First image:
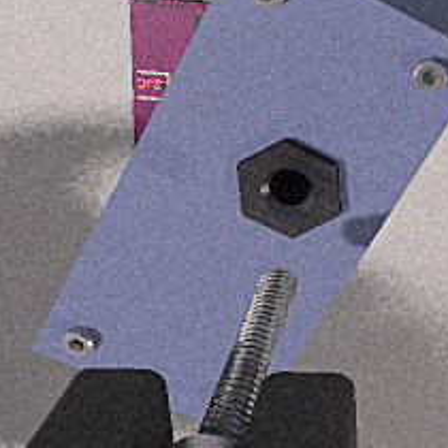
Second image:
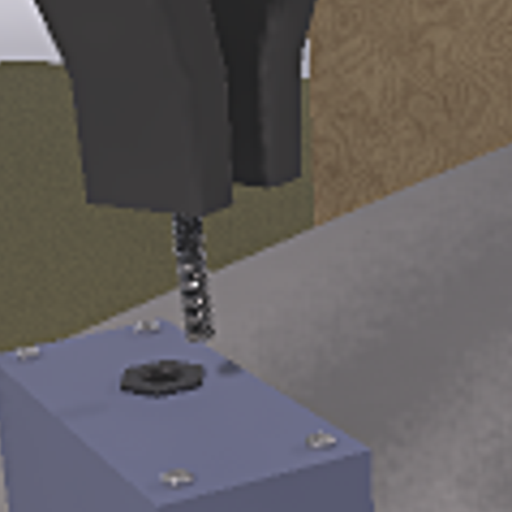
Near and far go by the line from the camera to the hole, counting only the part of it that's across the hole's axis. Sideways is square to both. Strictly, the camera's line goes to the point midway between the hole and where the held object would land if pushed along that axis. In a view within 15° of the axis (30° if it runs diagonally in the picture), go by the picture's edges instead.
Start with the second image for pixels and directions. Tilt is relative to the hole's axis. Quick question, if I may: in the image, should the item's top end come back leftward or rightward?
It should come back 3.0° rightward.

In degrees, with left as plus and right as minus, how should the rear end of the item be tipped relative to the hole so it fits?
-3.0°

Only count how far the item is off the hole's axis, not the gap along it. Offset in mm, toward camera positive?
5.1 mm

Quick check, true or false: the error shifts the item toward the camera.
True

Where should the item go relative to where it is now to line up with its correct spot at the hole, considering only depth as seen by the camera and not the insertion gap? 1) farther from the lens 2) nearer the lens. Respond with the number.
1

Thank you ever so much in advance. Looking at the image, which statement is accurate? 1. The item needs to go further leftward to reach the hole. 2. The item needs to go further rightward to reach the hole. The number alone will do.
1

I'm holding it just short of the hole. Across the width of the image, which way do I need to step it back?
To the left.

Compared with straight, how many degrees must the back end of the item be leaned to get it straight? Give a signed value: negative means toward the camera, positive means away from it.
-2.4°

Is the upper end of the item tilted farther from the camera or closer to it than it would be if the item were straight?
farther

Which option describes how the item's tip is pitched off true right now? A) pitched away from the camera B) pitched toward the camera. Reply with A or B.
B
